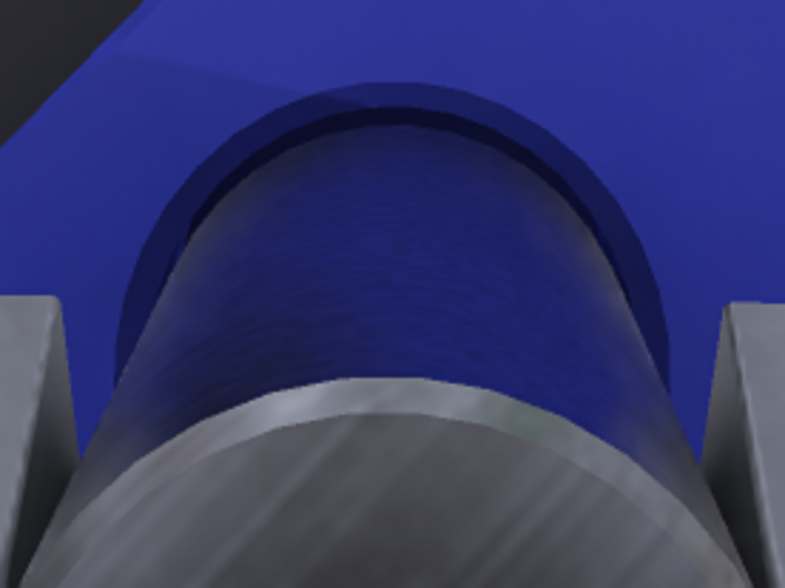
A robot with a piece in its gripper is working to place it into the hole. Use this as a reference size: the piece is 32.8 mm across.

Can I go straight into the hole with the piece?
Yes. It's lined up and straight, so guide it straight in.
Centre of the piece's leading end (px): [392, 379]
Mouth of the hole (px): [392, 369]
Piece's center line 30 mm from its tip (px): [389, 560]
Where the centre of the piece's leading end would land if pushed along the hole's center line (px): [392, 368]
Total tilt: 0.1°
